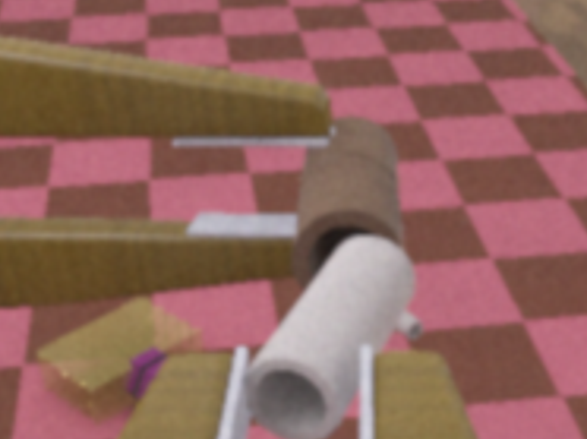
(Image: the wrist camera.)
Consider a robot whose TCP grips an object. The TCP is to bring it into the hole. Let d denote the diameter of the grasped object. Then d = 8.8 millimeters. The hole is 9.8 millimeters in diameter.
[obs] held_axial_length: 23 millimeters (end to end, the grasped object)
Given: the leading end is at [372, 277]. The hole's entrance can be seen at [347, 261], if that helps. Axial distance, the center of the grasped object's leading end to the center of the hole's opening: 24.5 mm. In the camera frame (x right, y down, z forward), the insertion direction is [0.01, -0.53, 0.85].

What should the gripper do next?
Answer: Swing the object's back end 18 degrees right, pivoting on its leading end. Move the object 2.7 mm left and 10.7 mm to the far side. Then push it straight in.
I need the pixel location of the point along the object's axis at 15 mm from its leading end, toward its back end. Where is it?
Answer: [321, 354]
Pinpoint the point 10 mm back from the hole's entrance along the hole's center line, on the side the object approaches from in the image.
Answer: [346, 300]
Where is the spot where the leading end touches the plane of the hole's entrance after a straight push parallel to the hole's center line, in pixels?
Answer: [371, 180]
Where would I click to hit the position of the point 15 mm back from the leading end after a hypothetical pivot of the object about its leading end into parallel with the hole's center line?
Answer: [373, 357]
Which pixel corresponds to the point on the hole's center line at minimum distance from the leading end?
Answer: [344, 368]
